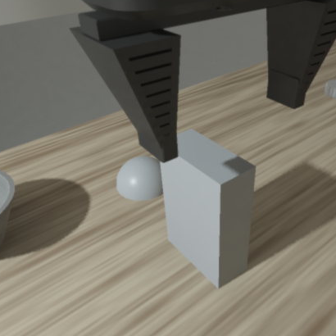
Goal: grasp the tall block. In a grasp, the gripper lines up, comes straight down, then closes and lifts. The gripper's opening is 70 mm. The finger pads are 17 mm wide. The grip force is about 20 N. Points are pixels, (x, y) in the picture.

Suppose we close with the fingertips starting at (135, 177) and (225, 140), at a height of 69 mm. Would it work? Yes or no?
Yes
